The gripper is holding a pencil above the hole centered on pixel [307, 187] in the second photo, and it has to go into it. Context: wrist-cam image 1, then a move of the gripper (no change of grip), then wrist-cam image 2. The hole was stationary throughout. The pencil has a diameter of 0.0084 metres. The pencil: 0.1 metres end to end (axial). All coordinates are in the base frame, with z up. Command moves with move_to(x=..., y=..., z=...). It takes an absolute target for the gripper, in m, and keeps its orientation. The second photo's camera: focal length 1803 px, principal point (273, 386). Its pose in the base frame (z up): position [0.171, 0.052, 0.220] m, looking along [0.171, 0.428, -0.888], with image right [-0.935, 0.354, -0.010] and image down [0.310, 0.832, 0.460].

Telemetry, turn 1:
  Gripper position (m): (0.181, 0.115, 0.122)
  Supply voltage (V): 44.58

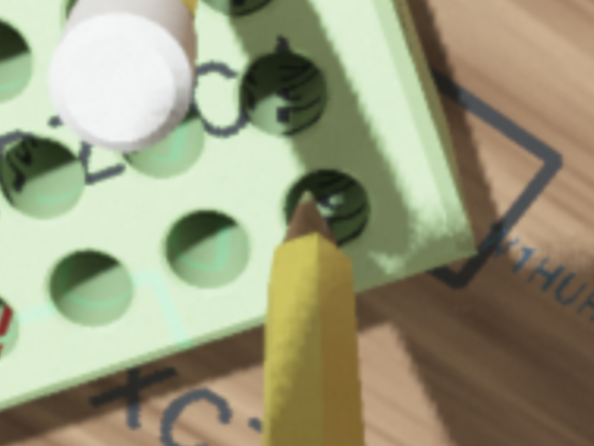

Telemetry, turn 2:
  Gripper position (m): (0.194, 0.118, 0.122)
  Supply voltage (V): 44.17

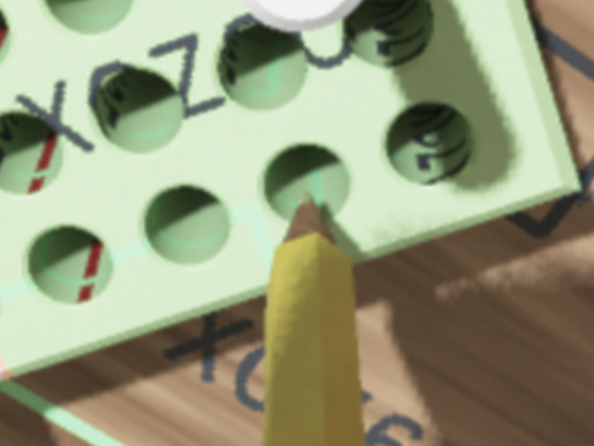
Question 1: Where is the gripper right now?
(0.194, 0.118, 0.122)

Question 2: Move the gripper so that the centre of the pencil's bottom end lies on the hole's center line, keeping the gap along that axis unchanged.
move_to(x=0.194, y=0.118, z=0.122)

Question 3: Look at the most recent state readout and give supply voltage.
44.17 V

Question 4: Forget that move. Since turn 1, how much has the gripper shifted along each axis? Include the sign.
(0.013, 0.003, 0.000)
